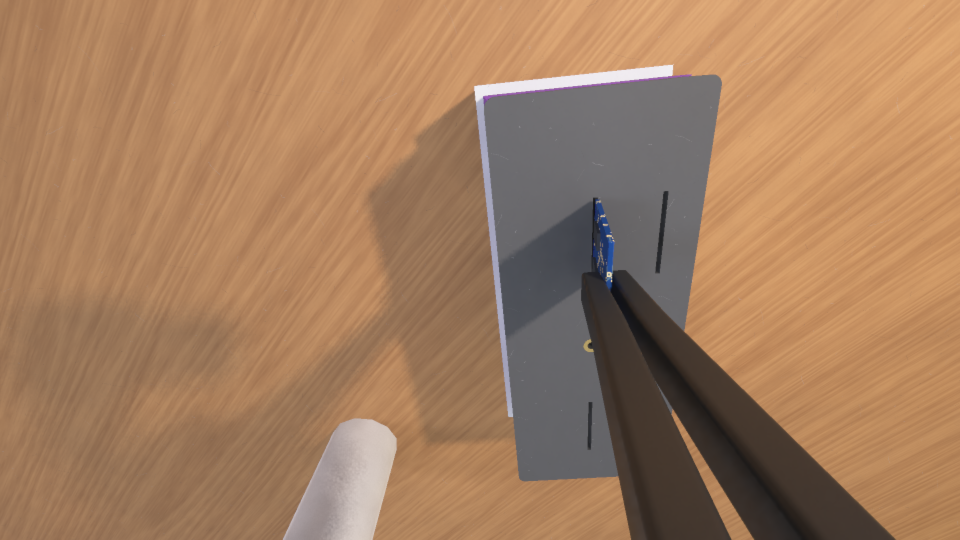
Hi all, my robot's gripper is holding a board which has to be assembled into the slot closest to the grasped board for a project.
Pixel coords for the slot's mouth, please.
(594, 239)
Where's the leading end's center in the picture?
(595, 241)
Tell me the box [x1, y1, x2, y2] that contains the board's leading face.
[591, 199, 599, 280]
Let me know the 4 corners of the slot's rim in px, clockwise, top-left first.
(593, 197), (598, 197), (595, 278), (591, 278)
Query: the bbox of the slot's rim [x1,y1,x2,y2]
[591, 197, 598, 278]
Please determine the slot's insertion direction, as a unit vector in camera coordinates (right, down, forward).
[0.01, -0.42, 0.91]
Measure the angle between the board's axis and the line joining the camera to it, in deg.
23°
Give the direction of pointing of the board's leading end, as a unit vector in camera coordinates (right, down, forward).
[0.17, -0.43, 0.89]
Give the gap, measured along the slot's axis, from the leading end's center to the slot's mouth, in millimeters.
2.0 mm
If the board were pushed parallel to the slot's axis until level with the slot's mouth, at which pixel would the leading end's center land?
(594, 239)
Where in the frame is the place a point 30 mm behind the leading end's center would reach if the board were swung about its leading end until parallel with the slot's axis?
(619, 276)
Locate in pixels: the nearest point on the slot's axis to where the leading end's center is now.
(595, 241)
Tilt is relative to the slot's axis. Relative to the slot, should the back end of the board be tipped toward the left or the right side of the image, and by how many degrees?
Toward the right side, 9 degrees
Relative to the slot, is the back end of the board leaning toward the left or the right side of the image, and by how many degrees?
Toward the left side, 9 degrees
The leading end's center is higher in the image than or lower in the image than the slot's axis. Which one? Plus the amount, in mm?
0.0 mm
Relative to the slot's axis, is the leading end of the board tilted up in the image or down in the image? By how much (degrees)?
up, 1°
